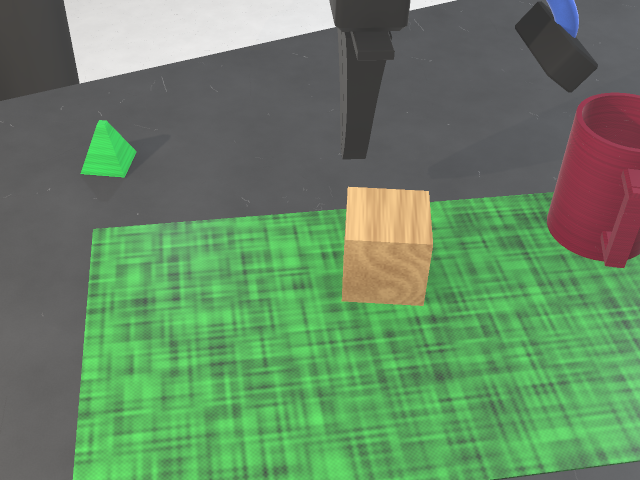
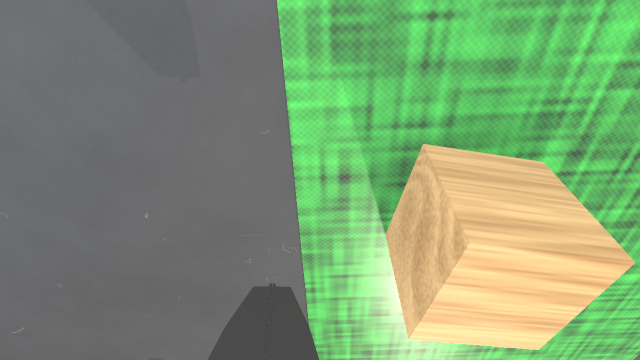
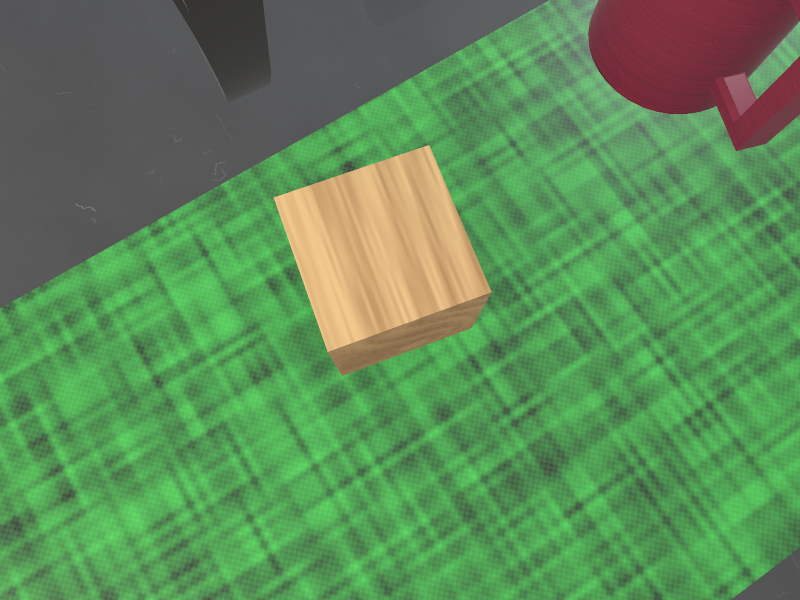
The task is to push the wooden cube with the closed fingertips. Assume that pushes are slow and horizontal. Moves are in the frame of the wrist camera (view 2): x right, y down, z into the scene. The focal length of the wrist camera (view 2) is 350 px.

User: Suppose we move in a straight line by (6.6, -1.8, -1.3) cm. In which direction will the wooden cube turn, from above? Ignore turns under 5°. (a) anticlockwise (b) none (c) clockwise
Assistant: c

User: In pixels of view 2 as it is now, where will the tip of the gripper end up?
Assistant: (468, 253)

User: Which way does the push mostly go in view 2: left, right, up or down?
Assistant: right

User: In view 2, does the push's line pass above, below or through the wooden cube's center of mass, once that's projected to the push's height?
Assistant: Above it

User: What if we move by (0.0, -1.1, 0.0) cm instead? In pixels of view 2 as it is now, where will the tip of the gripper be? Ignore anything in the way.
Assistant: (273, 266)

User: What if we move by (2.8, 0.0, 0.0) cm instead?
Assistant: (351, 296)

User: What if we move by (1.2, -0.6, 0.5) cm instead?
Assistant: (305, 275)
